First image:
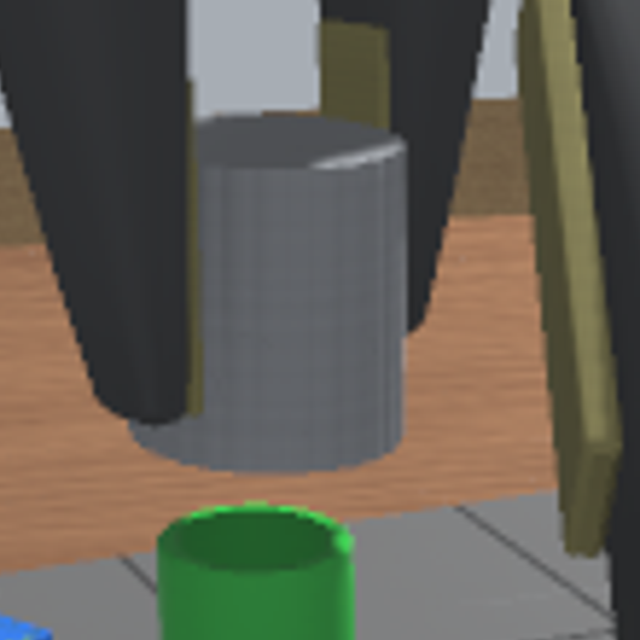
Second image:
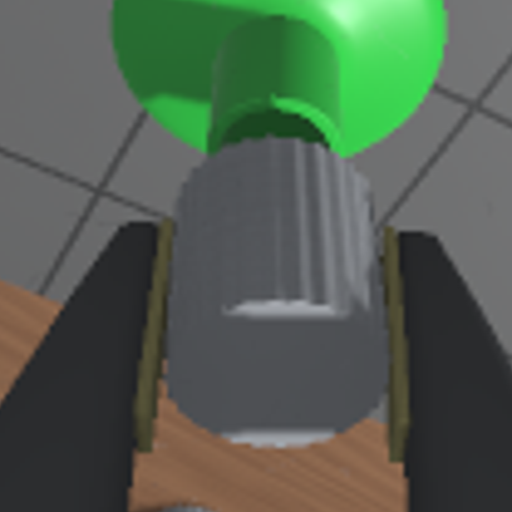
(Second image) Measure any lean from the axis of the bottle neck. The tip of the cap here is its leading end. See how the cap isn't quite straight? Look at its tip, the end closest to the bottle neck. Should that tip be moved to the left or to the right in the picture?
Right

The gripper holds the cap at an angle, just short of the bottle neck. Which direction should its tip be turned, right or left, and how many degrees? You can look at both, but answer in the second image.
Right, 2 degrees

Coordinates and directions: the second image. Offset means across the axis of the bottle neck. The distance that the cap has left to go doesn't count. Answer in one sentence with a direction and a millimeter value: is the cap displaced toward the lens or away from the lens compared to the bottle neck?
It is displaced 1.3 mm away from the lens.
